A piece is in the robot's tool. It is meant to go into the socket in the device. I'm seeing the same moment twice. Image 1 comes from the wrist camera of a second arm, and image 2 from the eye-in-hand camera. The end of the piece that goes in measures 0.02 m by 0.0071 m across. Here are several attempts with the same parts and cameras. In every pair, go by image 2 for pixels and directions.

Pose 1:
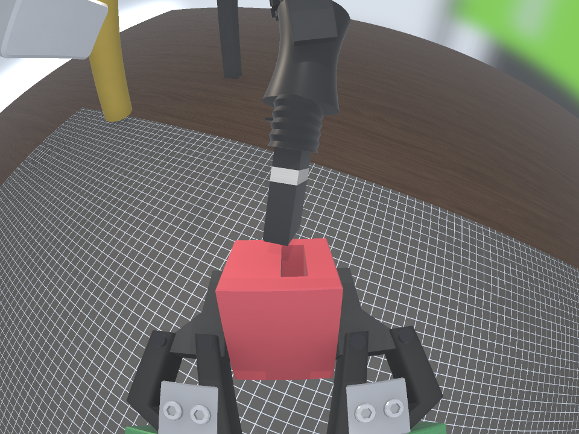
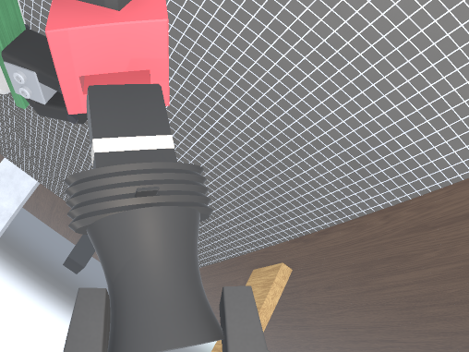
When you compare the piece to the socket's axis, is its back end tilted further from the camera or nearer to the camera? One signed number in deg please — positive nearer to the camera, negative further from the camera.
-9

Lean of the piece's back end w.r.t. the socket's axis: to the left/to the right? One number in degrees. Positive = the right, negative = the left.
6

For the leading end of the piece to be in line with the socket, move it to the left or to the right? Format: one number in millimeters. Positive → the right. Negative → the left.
-2.1

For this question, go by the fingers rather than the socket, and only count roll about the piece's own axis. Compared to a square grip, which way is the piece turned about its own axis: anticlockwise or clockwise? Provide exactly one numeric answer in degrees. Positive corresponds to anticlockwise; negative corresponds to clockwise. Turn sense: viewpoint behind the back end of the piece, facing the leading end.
-14

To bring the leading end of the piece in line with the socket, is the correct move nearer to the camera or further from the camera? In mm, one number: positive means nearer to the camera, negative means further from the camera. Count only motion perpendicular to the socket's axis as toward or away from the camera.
-3.2
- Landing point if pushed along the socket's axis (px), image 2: (122, 73)

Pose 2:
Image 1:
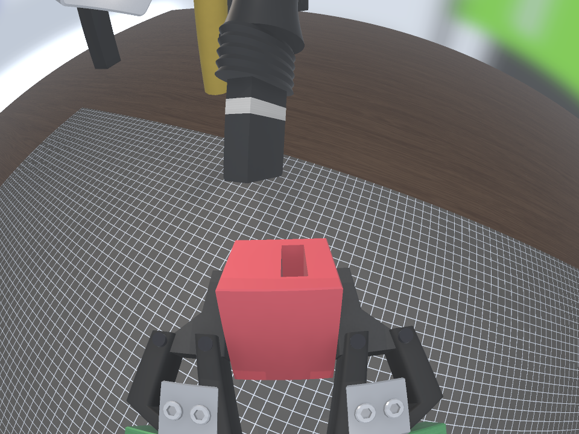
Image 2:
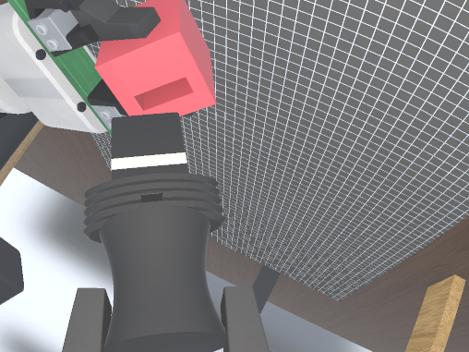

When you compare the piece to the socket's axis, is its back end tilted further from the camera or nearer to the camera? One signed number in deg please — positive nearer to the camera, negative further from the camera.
-2

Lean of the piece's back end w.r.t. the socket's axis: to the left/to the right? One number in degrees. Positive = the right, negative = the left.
6

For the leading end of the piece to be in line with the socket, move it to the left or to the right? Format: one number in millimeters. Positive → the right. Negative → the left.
5.5

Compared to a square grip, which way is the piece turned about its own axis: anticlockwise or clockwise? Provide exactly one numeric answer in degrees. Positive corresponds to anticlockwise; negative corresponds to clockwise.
0

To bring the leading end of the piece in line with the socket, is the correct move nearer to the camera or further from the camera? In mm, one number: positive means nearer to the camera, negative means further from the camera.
-8.4
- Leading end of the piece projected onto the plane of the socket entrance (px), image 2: (149, 74)

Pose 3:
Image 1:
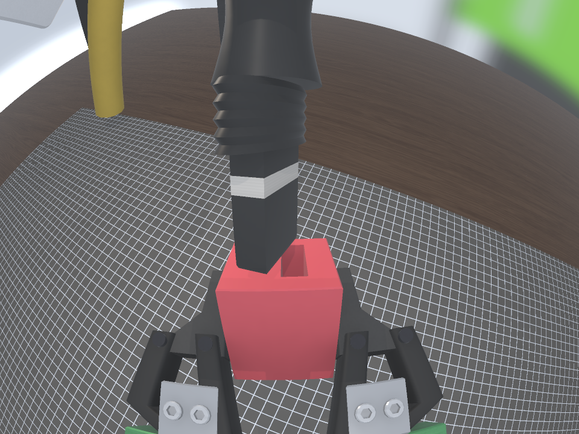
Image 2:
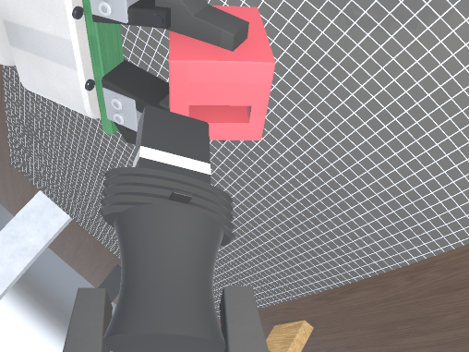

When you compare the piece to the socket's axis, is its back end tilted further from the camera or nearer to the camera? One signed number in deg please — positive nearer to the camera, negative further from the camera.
-2

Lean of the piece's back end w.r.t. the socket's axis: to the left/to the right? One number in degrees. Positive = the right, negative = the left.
-1

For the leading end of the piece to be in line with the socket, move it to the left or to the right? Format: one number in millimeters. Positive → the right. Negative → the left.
14.6

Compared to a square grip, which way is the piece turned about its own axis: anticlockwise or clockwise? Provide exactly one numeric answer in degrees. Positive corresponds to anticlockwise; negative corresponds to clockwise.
-21

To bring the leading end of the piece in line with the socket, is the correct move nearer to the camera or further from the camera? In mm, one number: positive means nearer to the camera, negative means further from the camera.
-7.0
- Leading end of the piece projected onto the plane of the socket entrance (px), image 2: (173, 100)
